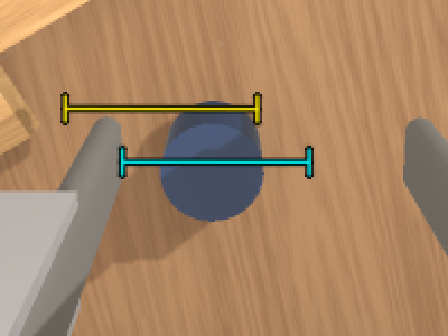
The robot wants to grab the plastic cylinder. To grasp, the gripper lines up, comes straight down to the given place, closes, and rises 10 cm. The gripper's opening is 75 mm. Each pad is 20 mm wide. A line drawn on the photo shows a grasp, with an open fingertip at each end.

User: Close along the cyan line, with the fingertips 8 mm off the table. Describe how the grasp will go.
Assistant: It's held firmly, and lifts cleanly.
